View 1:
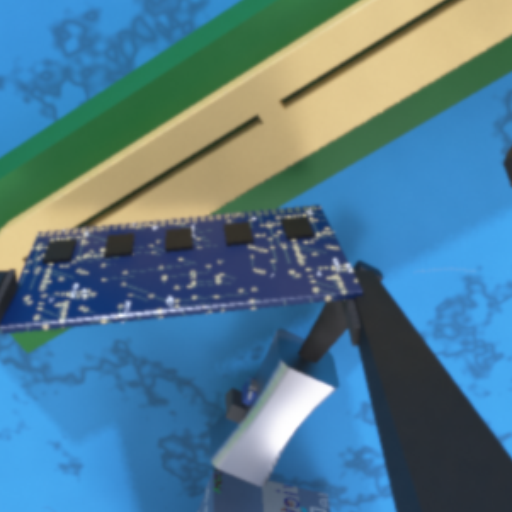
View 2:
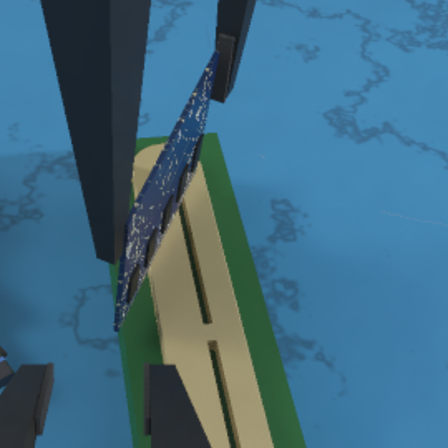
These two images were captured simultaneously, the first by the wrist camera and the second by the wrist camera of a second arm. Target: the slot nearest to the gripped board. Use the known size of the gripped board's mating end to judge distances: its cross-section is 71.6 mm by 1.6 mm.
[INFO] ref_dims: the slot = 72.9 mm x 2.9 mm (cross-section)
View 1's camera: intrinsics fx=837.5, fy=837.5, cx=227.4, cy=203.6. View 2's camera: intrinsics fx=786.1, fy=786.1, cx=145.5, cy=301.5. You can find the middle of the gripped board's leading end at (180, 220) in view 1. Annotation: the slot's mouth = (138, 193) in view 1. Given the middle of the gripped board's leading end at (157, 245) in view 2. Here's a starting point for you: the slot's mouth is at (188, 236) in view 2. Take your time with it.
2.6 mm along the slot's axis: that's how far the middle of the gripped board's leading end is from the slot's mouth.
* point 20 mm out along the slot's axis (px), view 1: (131, 228)
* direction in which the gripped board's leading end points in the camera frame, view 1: [-0.06, -0.33, 0.94]
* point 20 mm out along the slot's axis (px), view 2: (192, 192)
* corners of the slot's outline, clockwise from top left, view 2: (167, 162), (175, 161), (212, 322), (203, 323)
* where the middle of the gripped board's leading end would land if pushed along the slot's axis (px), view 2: (157, 250)
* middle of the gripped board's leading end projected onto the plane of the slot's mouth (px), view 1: (180, 216)

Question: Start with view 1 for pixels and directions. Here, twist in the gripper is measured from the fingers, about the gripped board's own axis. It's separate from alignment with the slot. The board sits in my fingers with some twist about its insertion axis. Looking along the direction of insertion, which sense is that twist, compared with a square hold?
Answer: Counterclockwise

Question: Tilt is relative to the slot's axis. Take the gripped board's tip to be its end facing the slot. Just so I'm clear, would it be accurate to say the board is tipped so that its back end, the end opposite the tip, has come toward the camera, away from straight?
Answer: Yes

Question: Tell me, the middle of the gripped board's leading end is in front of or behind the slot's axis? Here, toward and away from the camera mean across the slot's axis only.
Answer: behind

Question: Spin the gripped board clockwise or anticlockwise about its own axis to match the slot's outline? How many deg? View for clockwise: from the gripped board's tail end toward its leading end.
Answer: 28 deg anticlockwise

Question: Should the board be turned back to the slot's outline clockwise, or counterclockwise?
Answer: counterclockwise
